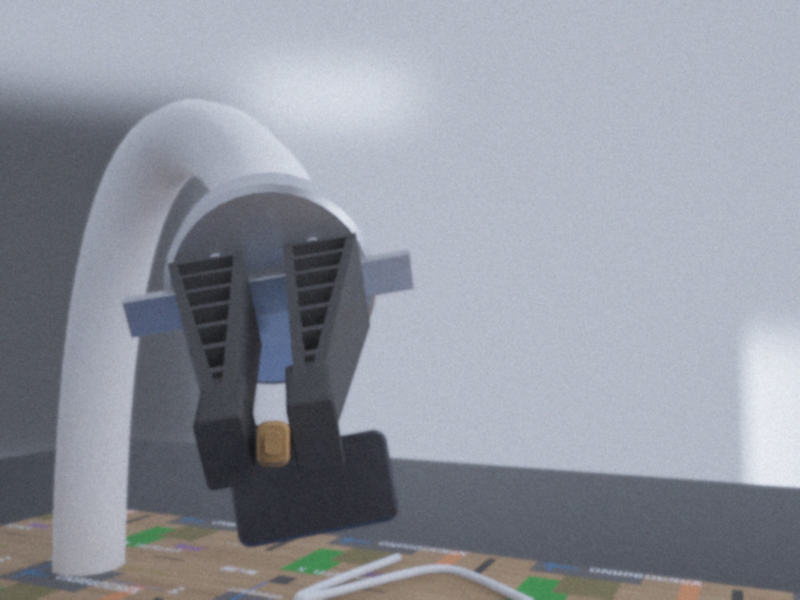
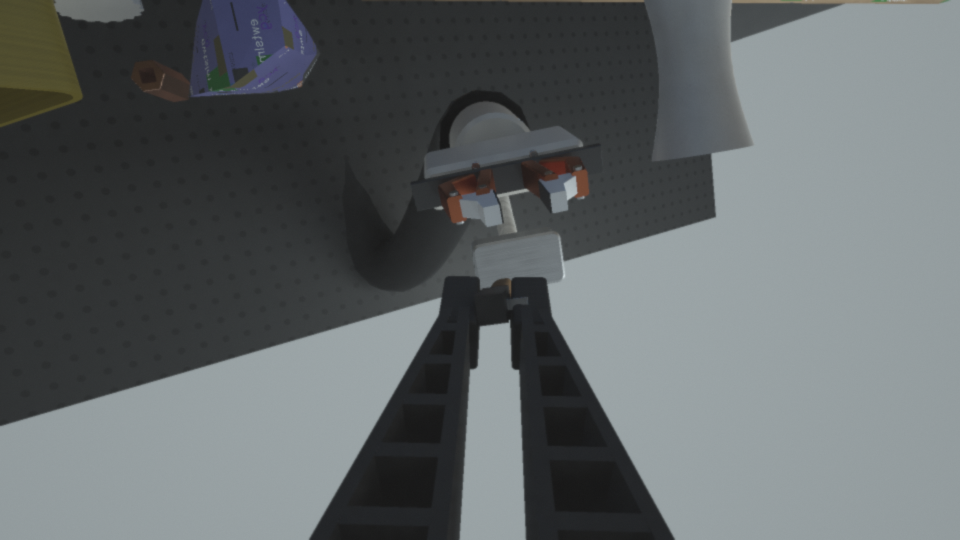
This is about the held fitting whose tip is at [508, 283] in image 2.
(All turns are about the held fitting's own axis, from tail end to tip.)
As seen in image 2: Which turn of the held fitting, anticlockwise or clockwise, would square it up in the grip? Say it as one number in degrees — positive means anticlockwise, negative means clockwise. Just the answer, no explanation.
-9
